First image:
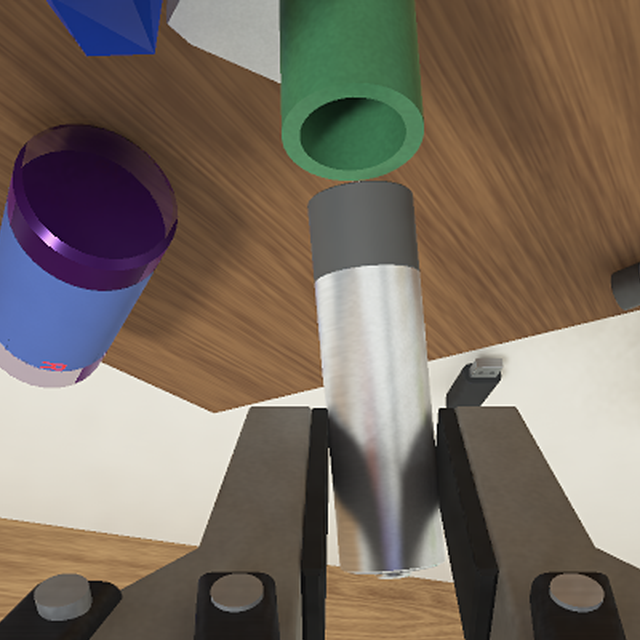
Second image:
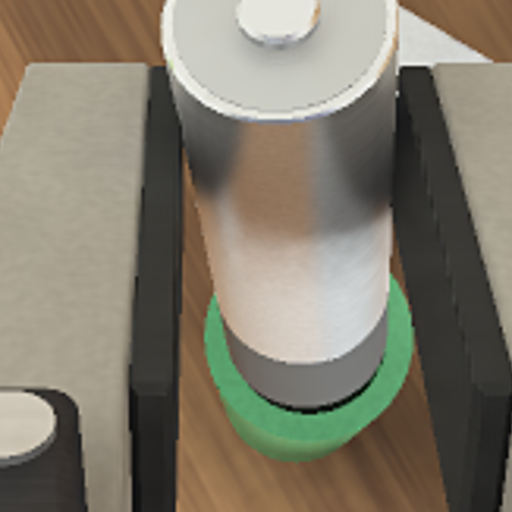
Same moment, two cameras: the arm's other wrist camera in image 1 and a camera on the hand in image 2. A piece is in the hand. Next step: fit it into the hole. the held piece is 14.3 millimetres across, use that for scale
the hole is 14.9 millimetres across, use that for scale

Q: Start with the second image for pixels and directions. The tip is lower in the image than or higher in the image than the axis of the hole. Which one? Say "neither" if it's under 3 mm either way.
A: neither

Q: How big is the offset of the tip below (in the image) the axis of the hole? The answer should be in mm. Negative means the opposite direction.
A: 0.8

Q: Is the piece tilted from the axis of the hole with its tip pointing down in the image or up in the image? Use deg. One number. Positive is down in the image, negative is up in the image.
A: 16

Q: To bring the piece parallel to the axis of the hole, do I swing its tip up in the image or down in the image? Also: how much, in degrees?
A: Up, 16°

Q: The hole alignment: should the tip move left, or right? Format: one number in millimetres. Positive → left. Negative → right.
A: -0.5

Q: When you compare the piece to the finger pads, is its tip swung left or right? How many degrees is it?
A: Right, 5°

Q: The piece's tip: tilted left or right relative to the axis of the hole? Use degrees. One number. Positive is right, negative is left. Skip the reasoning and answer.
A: 3
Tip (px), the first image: (359, 198)
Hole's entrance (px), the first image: (352, 136)
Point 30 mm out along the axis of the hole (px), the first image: (362, 332)
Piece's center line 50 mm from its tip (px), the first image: (392, 566)
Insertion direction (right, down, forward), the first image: [-0.04, -0.96, 0.26]
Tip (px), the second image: (306, 331)
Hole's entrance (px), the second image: (308, 335)
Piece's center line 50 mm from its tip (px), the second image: (279, 17)
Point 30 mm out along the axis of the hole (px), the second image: (319, 292)
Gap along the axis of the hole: 10.6 mm
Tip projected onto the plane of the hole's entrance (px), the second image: (303, 344)
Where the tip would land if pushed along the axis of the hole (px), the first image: (356, 132)

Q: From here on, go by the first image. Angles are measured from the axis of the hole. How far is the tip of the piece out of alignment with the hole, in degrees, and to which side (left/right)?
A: 2 degrees, left

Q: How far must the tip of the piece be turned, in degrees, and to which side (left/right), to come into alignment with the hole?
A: 2 degrees, right
